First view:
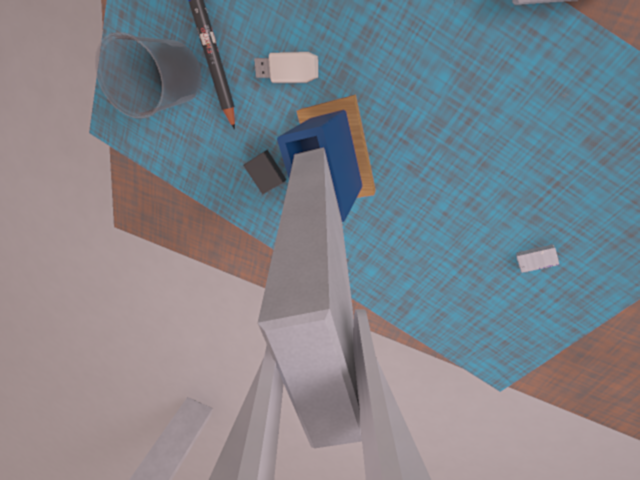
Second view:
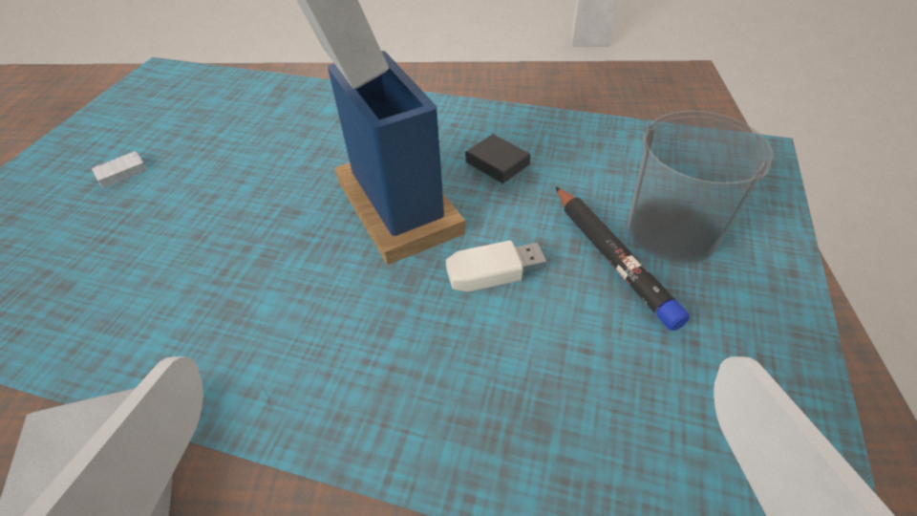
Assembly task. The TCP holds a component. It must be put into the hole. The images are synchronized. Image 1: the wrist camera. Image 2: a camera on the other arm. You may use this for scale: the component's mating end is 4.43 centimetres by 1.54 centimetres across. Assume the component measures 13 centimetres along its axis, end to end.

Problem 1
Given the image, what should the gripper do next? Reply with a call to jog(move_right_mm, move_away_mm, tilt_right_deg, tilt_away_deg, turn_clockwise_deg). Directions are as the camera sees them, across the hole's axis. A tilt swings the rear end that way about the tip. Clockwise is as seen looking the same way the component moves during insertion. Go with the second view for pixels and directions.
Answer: jog(7.9, -0.3, 16, 0, -2)
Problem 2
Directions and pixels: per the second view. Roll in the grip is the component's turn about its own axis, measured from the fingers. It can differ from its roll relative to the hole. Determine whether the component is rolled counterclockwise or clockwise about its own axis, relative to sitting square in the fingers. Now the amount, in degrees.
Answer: 14° counterclockwise
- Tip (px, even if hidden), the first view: (319, 189)
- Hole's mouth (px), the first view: (312, 180)
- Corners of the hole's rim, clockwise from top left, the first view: (285, 142), (316, 135), (337, 216), (308, 220)
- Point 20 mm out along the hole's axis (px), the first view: (301, 192)
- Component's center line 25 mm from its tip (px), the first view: (319, 208)
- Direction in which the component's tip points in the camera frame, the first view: [0.00, -0.48, 0.88]
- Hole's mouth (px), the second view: (379, 85)
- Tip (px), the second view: (354, 59)
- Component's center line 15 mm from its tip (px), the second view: (337, 25)
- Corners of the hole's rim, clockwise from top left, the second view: (338, 66), (378, 55), (424, 106), (379, 120)
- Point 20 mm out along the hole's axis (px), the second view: (371, 38)
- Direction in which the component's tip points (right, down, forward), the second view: [0.30, 0.59, 0.75]
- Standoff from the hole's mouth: 12 mm
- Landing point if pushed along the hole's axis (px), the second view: (360, 87)
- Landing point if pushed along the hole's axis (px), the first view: (325, 182)
